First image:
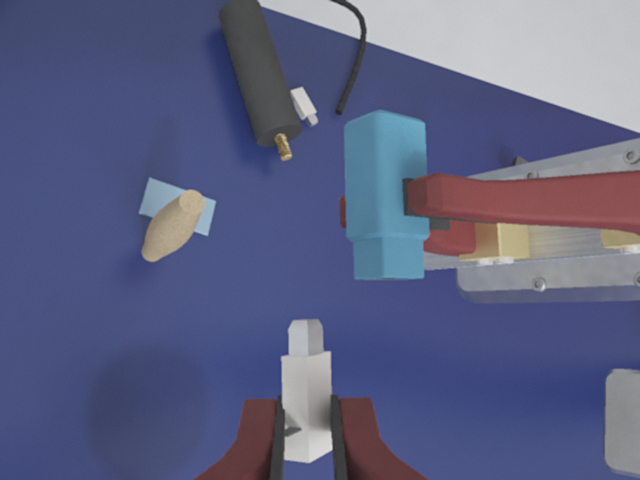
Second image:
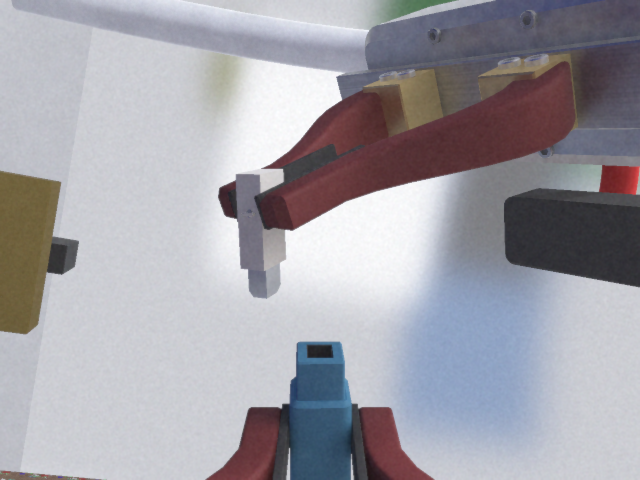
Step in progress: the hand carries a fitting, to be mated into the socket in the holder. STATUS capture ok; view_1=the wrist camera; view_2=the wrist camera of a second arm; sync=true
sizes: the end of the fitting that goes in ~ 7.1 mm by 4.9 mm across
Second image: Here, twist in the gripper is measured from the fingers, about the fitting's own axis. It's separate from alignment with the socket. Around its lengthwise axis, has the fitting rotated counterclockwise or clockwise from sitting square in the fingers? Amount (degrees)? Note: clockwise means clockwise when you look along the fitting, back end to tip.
29° counterclockwise

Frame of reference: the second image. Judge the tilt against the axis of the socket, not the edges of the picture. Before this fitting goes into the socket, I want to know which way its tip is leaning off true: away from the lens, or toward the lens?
Away from the lens

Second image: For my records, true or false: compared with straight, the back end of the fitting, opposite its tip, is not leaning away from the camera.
True

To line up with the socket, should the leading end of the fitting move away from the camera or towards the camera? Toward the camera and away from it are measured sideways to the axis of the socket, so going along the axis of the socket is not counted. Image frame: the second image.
Towards

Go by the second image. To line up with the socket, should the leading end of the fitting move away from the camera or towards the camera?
Towards

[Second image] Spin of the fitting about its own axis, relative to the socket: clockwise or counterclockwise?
Clockwise

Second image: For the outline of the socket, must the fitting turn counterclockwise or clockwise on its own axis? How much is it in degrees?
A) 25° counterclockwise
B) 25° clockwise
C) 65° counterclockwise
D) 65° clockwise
A
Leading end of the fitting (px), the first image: [305, 319]
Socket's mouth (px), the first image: [389, 278]
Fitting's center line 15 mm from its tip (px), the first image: [307, 386]
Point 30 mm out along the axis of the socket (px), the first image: [393, 415]
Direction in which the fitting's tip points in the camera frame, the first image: [-0.03, -1.00, 0.08]
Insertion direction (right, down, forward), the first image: [-0.02, -0.99, 0.11]
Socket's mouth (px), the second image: [319, 351]
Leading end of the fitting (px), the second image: [265, 294]
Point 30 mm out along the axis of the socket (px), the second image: [319, 216]
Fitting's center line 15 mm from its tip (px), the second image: [262, 234]
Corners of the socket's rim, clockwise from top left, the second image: [307, 344], [331, 344], [332, 357], [307, 357]
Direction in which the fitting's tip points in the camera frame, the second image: [0.02, 0.98, 0.22]
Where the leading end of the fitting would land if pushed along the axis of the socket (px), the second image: [266, 329]
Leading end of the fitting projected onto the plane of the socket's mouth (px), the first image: [305, 280]

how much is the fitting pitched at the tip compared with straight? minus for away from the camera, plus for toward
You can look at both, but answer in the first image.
+2°

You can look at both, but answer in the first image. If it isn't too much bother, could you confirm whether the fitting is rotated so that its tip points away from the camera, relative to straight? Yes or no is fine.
No
